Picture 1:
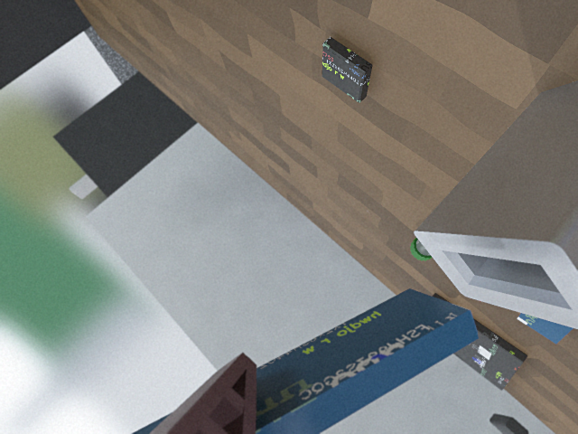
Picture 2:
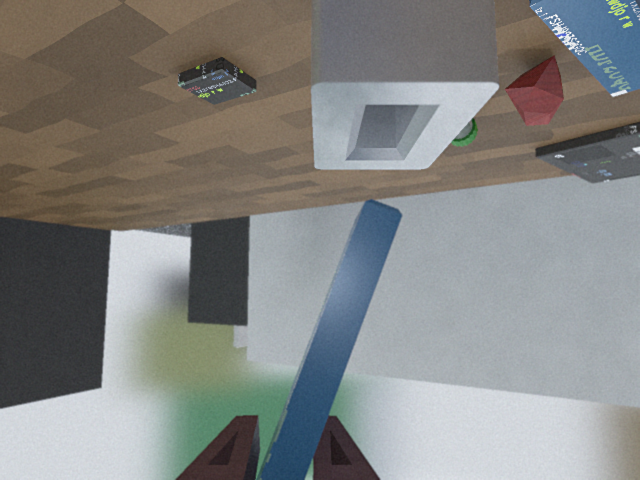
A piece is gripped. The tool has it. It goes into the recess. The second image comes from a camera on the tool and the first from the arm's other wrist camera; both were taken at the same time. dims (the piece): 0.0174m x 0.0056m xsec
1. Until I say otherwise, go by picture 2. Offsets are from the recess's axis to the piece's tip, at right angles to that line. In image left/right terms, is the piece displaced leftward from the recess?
Yes
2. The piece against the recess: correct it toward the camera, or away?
toward the camera
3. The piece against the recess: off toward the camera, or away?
away
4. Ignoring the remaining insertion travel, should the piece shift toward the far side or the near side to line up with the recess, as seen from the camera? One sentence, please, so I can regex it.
It should shift toward the near side.
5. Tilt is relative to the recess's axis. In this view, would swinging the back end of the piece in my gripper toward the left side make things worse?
Yes
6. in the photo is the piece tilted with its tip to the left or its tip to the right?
right
